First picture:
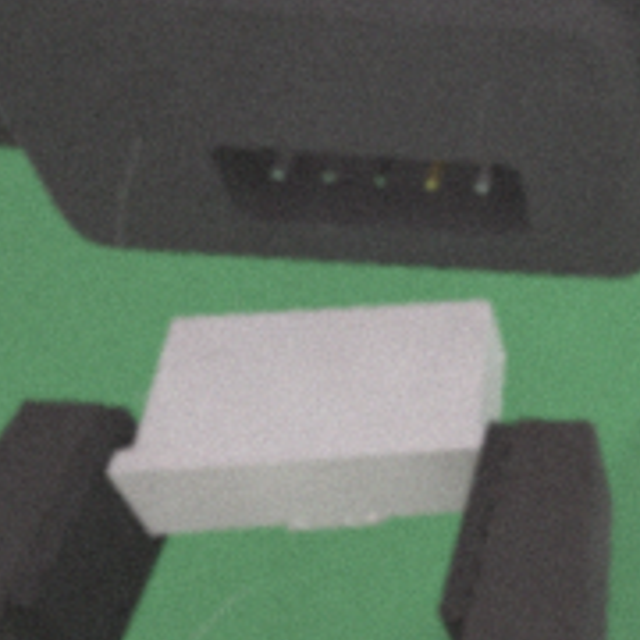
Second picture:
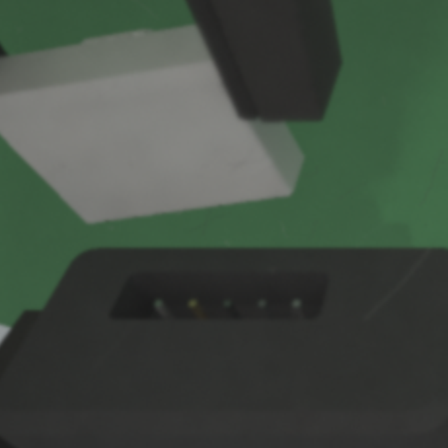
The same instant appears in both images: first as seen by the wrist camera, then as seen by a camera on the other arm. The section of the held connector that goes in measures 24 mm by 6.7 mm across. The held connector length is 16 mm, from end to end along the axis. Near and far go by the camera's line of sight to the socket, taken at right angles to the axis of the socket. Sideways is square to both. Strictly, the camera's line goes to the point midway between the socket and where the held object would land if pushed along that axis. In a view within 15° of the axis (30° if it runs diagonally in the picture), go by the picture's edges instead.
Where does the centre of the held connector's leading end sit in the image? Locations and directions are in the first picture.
(344, 337)
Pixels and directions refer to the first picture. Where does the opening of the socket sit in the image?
(375, 193)
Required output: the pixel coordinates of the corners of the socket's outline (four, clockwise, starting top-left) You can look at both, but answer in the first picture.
(206, 145), (518, 165), (533, 237), (238, 219)
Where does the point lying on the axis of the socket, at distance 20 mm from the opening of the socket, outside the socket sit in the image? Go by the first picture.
(301, 369)
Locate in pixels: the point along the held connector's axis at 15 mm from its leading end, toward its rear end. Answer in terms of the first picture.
(317, 484)
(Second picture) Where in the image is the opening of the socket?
(222, 295)
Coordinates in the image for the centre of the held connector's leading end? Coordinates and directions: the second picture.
(197, 190)
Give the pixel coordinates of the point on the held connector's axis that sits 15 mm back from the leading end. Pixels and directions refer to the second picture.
(102, 66)
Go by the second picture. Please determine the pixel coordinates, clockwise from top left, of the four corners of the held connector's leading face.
(109, 185), (306, 156), (293, 197), (85, 225)
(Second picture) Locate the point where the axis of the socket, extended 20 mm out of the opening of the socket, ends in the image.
(135, 158)
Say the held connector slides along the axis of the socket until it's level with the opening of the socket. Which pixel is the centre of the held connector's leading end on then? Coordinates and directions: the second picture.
(239, 264)
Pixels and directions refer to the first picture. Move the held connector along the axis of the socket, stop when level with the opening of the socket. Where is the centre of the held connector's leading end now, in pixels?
(383, 240)
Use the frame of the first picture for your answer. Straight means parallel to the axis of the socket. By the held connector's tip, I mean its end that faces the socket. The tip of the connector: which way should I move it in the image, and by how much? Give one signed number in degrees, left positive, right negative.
-7°
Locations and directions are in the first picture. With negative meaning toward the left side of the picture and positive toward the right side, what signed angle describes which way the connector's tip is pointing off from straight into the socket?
-7°
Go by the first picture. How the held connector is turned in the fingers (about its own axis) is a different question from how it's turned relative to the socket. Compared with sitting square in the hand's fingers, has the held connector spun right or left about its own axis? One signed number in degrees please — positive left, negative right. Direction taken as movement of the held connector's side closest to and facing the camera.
0
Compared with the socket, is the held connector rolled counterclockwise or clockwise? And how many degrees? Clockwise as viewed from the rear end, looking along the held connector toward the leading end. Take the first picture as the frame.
counterclockwise, 1 deg
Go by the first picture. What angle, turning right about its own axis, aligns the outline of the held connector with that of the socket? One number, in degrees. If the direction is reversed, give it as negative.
+1
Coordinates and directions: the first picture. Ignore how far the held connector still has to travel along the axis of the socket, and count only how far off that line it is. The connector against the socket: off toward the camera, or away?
away
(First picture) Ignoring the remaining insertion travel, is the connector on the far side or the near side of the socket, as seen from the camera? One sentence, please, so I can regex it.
It is on the far side.
